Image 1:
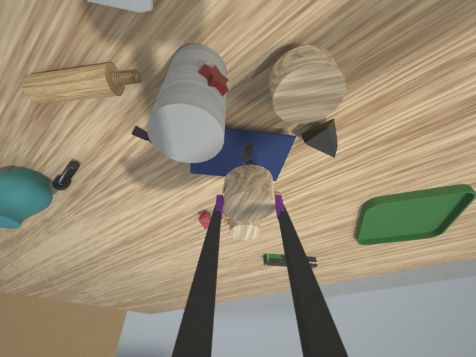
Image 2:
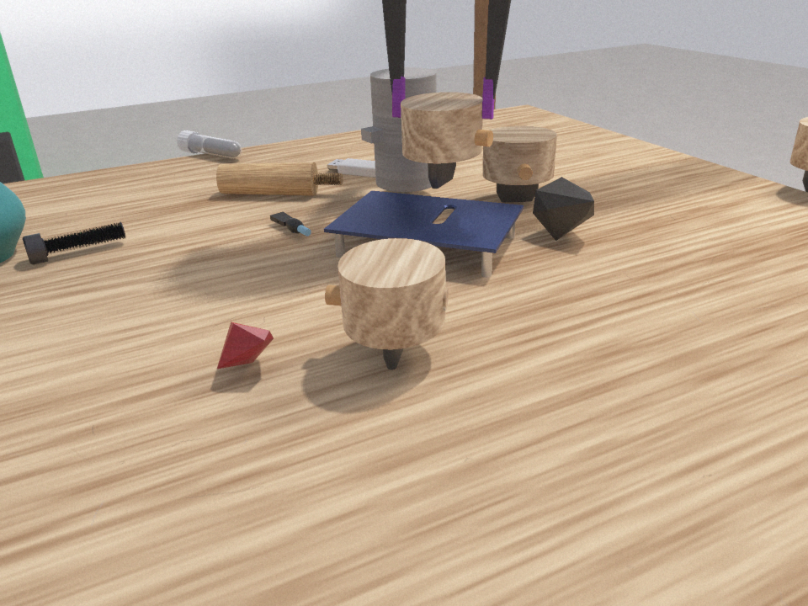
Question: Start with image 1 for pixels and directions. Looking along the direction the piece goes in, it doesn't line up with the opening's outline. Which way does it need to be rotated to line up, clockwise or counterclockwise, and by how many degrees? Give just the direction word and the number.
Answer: counterclockwise 9
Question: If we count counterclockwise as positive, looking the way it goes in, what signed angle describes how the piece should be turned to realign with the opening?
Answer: 9°
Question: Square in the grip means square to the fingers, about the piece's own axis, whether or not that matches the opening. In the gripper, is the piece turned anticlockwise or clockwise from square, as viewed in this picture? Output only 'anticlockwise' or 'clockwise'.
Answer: clockwise
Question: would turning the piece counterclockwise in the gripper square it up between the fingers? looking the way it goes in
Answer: yes
